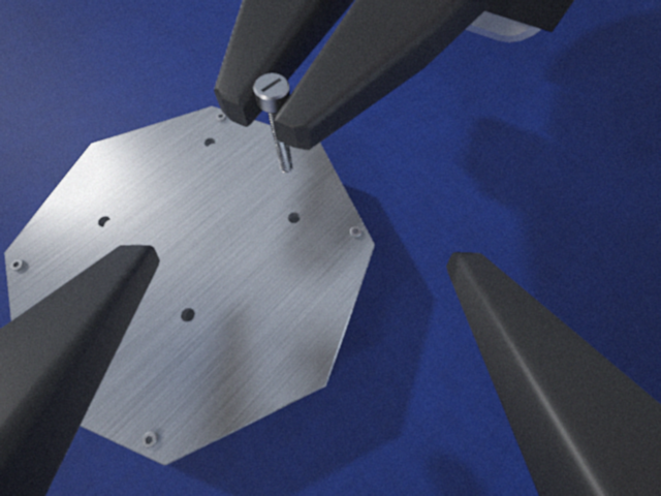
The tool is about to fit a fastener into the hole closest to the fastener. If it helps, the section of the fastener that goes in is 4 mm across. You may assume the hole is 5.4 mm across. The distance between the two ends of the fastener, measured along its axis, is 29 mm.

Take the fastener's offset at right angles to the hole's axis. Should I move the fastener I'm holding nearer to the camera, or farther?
I should move it farther.
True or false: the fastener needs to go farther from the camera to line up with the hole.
True
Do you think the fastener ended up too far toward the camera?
Yes
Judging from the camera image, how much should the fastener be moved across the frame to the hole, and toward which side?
1.0 mm toward the left
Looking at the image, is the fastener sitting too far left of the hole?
No
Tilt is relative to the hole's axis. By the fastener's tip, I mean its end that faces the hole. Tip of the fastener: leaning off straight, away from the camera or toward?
Toward
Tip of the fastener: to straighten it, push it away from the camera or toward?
Away
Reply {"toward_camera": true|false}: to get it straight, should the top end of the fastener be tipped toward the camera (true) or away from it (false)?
{"toward_camera": true}
